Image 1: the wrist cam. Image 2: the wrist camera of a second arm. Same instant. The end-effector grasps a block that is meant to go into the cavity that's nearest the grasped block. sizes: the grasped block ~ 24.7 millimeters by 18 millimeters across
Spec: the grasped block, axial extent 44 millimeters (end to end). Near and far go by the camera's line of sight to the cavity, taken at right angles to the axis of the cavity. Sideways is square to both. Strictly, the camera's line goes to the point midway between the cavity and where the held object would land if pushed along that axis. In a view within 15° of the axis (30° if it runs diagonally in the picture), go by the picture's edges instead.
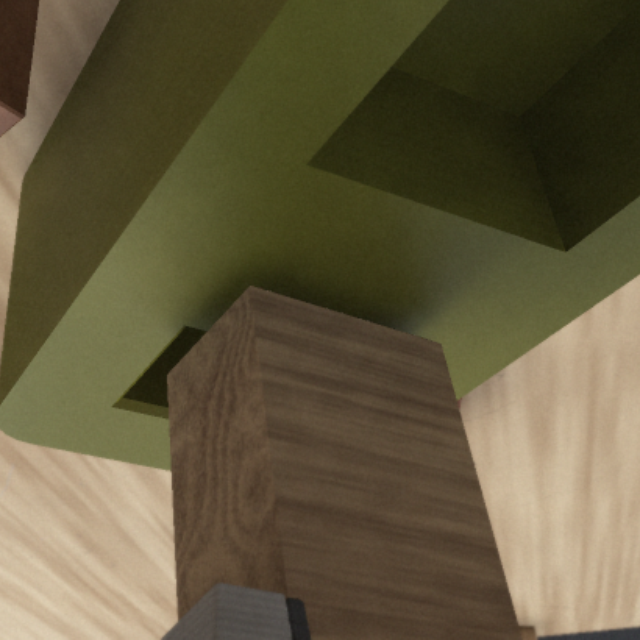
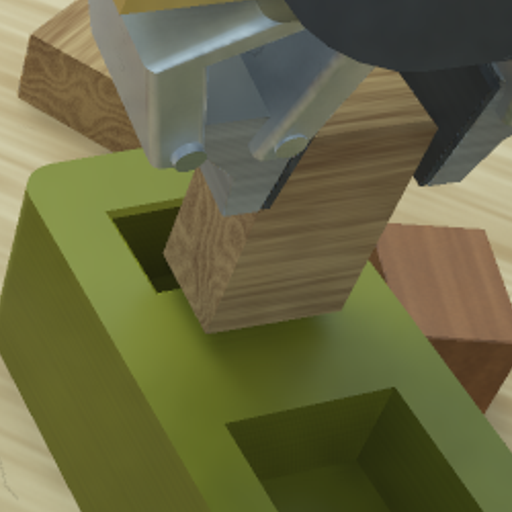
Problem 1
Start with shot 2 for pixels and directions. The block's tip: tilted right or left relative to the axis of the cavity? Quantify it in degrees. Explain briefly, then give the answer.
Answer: Tip at (249, 285)
30 mm back along its center line: (306, 160)
If it were straight, that would be at (302, 153)
The difference has a component of 5.9 px right
At about 6.68 px/mm, that's 5.9 / 6.68 = 0.9 mm
Its back end leans asin(0.9 / 30) = 2° that way, so its tip points left
Answer: Left, 2°
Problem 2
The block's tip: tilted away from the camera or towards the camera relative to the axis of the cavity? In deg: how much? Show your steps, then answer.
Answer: Tip at (249, 285)
30 mm back along its center line: (306, 160)
If it were straight, that would be at (302, 153)
The difference has a component of 5.5 px towards the camera
At about 4.07 px/mm, that's 5.5 / 4.07 = 1.4 mm
Its back end leans asin(1.4 / 30) = 3° that way, so its tip points away from the camera
Answer: Away, 3°
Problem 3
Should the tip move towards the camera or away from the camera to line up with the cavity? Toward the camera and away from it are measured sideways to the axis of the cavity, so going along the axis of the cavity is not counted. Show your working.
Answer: Shot 2: tip at (249, 285), cavity at (201, 238)
Shot 1: tip at (301, 352), cavity at (246, 392)
Let g be the gap along the axis, d the offset away from shot 2's camera, and s the offset to the right in shot 2
s ≈ 10.4 mm
In shot 2 it looks -5.0 mm out along the axis: 0.74 g + 0.67 d - 0.02 s = -5.0
In shot 1 it looks 6.5 mm across the axis (right is positive): -0.95 d - 0.3 s = 6.5
Solving: g = 2.7 mm, d = -10.1 mm
Answer: Away
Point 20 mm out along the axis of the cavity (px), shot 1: (257, 552)
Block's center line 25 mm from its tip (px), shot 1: (336, 573)
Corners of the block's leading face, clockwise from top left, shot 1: (252, 285), (427, 338), (342, 408), (177, 365)
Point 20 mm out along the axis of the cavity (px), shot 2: (231, 153)
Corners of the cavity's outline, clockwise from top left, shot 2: (112, 214), (240, 191), (291, 263), (159, 289)
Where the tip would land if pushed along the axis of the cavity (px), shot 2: (245, 295)
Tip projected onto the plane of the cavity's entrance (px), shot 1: (299, 333)
